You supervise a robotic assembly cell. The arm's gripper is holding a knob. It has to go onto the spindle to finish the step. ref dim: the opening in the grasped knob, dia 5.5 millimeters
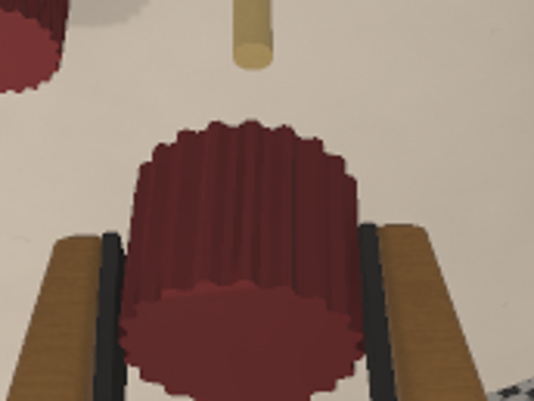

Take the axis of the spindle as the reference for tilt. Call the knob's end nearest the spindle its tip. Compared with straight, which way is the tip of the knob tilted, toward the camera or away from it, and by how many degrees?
Away from the camera, 4°
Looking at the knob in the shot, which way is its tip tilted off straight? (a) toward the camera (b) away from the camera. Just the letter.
b
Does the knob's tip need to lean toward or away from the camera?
It needs to lean toward the camera.
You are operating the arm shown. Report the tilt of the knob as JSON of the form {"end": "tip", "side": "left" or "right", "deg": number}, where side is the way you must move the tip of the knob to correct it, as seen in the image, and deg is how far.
{"end": "tip", "side": "left", "deg": 3}
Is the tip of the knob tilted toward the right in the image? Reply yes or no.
yes
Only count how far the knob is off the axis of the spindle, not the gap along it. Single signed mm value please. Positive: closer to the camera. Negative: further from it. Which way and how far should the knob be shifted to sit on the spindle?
1.2
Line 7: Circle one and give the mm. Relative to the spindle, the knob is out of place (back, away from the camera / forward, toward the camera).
Back, away from the camera, 1.2 mm
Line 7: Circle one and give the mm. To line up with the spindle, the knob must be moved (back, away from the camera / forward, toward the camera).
Forward, toward the camera, 1.2 mm
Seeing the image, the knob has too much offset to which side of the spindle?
The left
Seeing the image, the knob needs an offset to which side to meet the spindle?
The right
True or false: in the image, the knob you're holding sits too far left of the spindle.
True
